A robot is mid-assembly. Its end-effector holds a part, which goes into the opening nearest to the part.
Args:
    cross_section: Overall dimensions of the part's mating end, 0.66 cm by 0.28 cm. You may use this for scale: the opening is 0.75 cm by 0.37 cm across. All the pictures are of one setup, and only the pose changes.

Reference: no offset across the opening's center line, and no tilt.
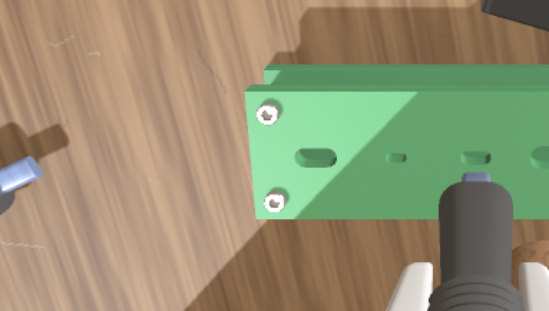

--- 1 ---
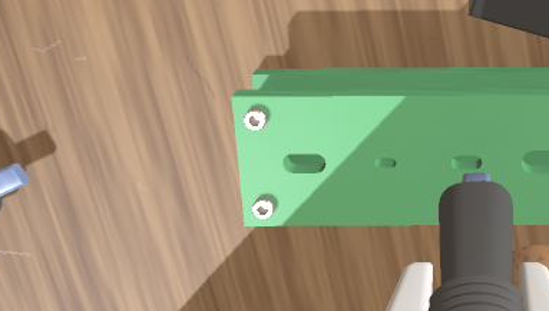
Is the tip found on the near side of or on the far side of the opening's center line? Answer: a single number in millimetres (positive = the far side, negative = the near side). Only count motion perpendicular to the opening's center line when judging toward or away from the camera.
-0.1
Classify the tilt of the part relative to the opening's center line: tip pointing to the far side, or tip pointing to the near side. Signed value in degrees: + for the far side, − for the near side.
0
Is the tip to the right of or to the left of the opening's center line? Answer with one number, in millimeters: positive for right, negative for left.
2.3
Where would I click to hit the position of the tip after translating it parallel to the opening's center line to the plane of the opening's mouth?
(476, 162)

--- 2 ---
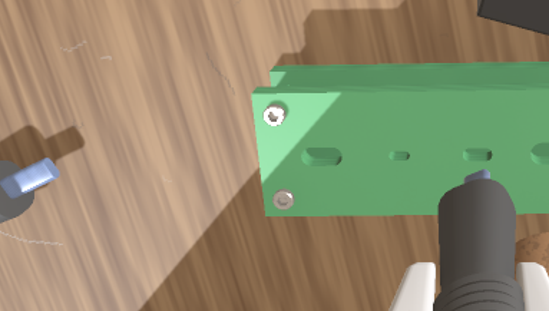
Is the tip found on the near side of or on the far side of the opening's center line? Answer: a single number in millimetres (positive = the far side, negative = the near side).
-1.4
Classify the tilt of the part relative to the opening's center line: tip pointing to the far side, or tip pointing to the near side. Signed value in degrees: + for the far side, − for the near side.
1
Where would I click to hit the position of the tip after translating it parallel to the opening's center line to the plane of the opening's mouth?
(477, 149)

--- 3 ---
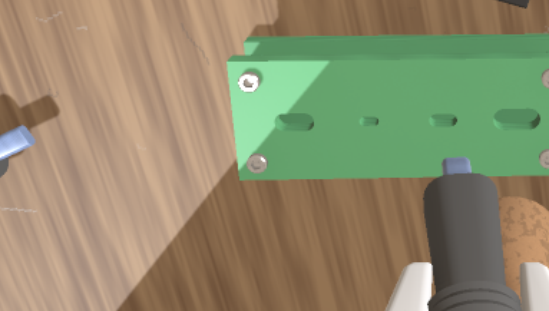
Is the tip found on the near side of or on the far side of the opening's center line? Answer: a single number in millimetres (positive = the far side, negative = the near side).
-2.0
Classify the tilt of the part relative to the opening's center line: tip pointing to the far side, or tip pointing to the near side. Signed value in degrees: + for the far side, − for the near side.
-4
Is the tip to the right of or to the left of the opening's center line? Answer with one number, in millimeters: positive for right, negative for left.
3.3
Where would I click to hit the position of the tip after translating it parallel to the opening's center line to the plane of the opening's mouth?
(455, 113)

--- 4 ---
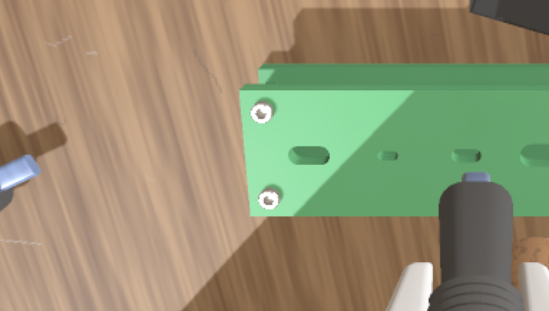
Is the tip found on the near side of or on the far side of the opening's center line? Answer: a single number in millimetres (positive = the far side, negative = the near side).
-0.9
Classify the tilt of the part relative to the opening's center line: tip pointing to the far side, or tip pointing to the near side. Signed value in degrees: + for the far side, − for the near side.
0
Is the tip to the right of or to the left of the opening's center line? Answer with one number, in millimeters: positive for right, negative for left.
2.4
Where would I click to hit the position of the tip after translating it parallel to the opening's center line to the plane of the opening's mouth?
(475, 152)

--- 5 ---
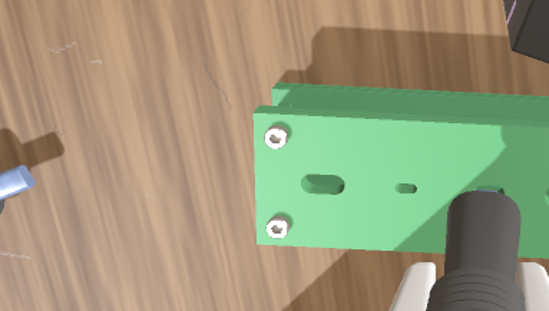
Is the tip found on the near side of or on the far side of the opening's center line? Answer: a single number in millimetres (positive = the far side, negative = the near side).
-1.1
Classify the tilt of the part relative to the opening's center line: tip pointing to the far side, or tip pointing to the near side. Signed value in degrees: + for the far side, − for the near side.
7
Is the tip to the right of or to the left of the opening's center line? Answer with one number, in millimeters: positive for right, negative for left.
-0.7
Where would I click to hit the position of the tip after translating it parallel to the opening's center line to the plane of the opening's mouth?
(485, 188)

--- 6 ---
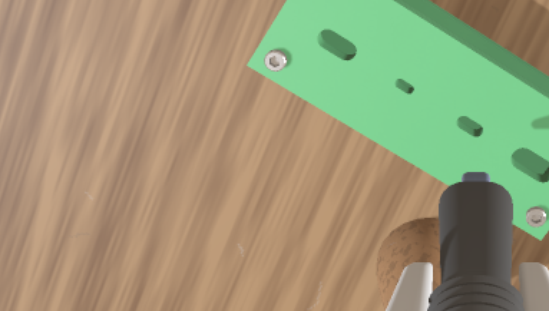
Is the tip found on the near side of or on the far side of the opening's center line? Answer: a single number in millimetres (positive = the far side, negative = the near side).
4.8
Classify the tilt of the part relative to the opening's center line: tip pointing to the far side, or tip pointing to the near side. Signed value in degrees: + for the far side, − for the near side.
0
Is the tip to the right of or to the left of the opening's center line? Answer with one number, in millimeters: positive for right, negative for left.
1.6
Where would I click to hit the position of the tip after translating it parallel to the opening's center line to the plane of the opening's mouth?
(475, 143)

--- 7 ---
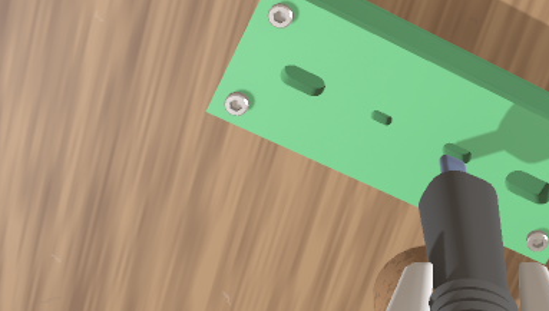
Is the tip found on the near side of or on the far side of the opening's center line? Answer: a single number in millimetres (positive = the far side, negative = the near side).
0.6
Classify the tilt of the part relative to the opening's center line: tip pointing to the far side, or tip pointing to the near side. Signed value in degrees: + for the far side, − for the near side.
-4
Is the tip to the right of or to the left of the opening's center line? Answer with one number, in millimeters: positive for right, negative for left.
-1.2
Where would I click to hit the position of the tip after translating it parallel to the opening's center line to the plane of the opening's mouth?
(452, 155)
